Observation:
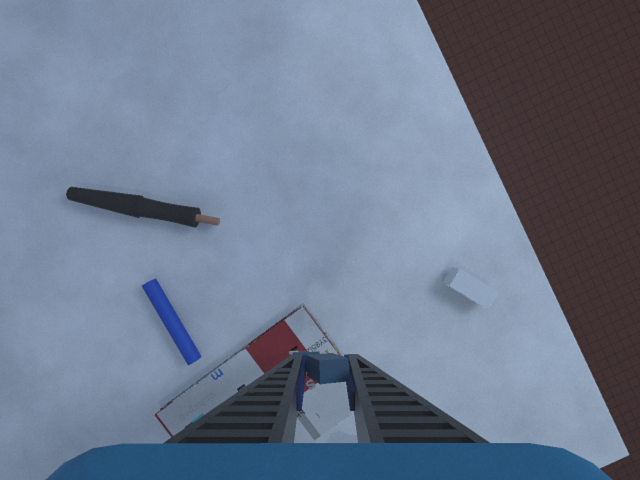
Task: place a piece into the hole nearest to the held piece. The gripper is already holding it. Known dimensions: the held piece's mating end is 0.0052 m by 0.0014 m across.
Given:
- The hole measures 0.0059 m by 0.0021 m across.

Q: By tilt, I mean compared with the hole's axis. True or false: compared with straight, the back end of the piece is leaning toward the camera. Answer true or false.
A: true

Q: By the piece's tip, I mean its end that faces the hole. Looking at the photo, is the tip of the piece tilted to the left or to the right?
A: To the left.

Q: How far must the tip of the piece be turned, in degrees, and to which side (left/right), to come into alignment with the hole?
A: 13.7 degrees, right

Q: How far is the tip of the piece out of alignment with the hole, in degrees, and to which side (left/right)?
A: 13.7 degrees, left

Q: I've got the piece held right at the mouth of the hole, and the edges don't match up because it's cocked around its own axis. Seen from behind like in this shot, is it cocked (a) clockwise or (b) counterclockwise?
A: a
